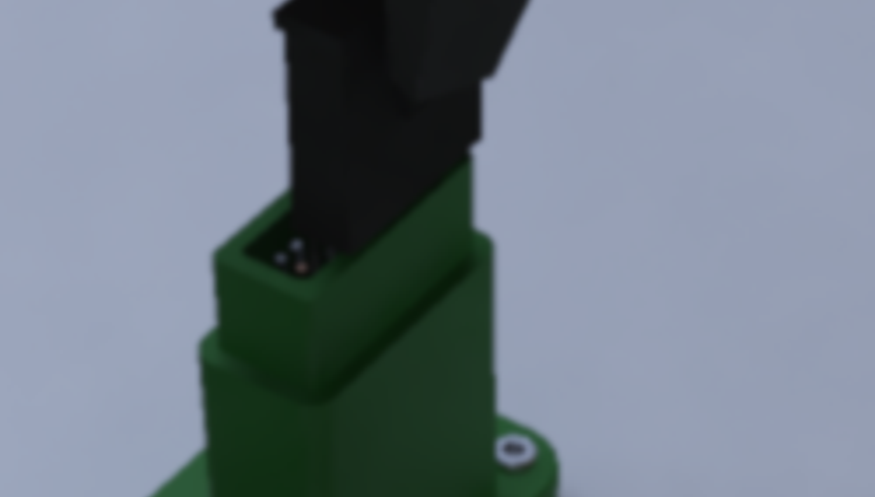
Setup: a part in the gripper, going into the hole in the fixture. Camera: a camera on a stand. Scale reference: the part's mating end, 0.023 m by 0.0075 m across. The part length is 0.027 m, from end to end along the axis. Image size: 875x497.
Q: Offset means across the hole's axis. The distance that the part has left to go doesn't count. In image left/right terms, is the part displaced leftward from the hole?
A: No
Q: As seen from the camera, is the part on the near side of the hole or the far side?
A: far
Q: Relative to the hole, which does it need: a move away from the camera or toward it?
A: toward
